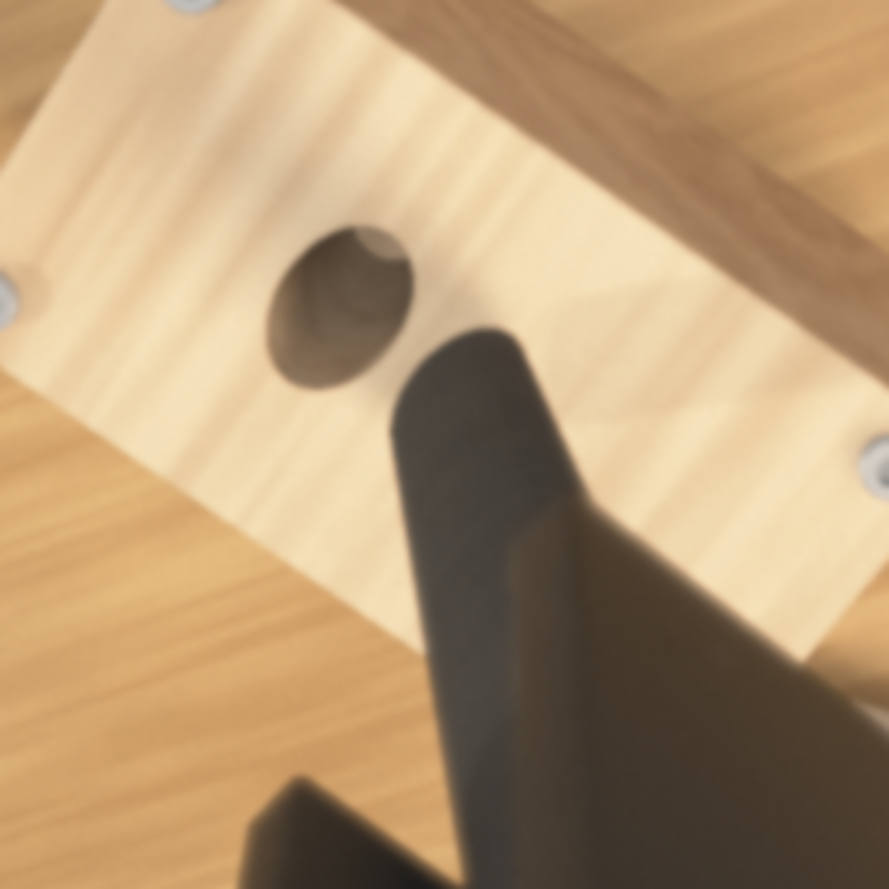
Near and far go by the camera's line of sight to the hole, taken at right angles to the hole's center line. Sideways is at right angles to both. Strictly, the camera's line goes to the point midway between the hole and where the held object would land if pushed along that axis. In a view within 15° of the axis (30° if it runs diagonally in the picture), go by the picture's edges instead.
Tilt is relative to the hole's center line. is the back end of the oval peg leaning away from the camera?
no
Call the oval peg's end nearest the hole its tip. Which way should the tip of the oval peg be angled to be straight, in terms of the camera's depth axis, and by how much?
Toward the camera, 10°
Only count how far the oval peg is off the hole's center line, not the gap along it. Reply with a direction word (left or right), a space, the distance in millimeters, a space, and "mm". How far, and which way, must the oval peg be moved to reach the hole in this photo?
left 13 mm
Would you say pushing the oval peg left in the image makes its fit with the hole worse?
No
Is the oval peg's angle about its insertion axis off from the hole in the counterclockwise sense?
No.
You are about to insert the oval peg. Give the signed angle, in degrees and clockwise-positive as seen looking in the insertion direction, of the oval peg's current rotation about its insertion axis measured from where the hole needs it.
+5°
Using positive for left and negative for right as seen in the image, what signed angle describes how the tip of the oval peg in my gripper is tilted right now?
9°
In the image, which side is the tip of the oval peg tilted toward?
Left
